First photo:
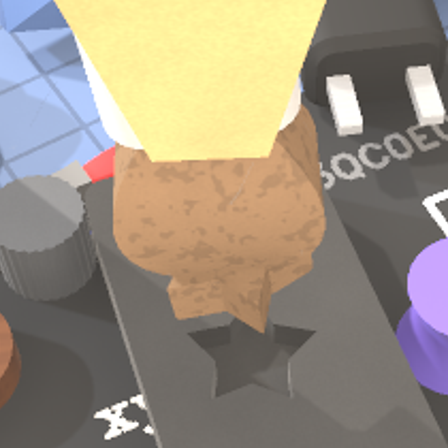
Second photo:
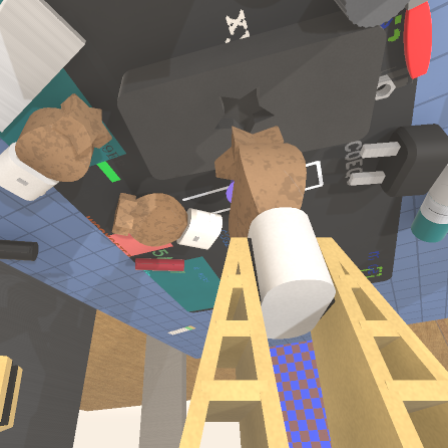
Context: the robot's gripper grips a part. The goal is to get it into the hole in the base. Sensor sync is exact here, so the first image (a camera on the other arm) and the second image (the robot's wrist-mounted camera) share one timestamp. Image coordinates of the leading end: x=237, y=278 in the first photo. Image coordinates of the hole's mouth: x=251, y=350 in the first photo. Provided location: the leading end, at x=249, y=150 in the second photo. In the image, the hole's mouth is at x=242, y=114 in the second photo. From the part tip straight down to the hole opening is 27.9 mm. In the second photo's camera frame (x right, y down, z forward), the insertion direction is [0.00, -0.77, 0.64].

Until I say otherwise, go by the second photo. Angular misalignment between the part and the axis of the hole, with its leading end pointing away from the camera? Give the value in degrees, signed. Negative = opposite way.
5
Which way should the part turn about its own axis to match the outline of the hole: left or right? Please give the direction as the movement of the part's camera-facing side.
left
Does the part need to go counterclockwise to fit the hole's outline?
Yes
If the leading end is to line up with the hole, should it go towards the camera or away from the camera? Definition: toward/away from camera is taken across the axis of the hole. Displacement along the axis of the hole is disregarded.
away
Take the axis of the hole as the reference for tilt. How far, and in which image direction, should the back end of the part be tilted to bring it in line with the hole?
2° to the left
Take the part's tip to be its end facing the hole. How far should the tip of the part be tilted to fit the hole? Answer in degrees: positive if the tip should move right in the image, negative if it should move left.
+2°
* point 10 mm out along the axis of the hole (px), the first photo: x=250, y=325
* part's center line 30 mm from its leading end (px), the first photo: x=216, y=177
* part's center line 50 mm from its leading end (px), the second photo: x=275, y=250
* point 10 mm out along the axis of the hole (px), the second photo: x=245, y=127
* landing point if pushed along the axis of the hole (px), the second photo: x=242, y=110
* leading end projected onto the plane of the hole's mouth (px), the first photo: x=242, y=352
